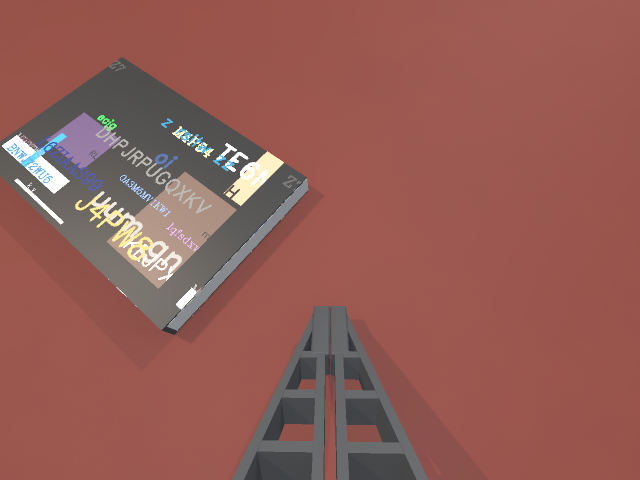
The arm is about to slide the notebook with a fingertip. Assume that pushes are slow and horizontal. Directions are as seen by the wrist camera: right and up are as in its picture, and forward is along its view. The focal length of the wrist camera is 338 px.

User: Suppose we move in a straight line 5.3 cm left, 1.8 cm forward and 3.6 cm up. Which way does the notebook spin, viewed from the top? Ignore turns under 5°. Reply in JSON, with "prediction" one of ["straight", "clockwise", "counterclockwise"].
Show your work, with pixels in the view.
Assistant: The push goes from [329, 316] to [212, 227].
In the view, it goes mostly left.
The center of mass is at [143, 173].
The push's line passes through the center of mass.
Pushing left, through the center of mass, slides it with almost no turn.
Answer: {"prediction": "straight"}
